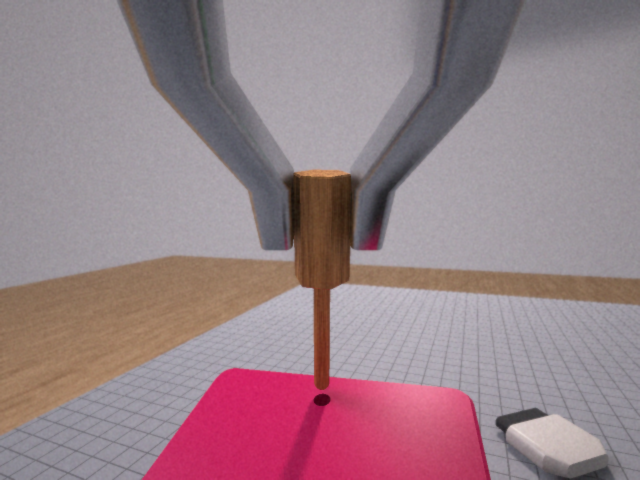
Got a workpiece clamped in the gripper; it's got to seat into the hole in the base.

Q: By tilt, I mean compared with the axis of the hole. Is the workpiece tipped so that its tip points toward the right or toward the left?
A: Its tip points toward the left.
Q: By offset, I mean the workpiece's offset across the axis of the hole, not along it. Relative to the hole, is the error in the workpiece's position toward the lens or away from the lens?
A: Away from the lens
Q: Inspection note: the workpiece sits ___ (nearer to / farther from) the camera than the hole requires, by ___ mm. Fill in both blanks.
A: Farther from, 3 mm
